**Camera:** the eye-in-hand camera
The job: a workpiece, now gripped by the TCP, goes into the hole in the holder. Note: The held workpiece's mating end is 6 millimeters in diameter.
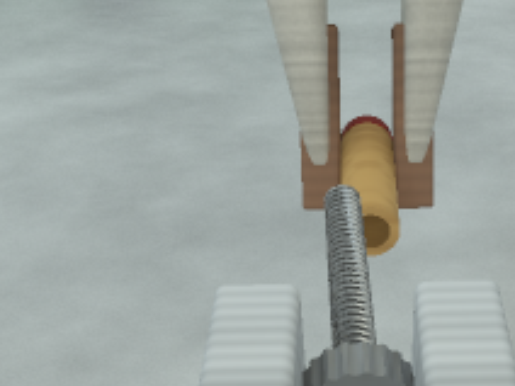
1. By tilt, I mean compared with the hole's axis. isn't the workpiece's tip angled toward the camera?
yes

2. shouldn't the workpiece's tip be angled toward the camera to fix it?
no

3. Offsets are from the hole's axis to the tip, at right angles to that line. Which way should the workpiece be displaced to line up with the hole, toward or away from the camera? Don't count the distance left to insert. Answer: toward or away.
away

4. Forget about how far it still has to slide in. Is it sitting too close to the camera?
Yes

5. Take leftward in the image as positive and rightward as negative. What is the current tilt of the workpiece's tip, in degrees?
2.7°

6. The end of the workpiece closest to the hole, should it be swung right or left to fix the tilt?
It should be swung right.
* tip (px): x=342, y=199
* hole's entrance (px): x=370, y=231
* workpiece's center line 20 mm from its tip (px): x=349, y=280
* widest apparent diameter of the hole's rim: 40 px
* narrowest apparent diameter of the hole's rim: 33 px
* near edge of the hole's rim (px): x=370, y=215
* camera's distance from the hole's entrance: 14.0 cm
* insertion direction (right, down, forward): [-0.01, -0.66, 0.75]
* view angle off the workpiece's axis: 35.1 deg
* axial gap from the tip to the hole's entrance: 0.0003 m
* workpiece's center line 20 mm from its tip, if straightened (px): x=342, y=274
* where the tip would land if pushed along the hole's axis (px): x=342, y=197
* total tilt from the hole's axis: 4.0 deg
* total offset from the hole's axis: 0.0081 m
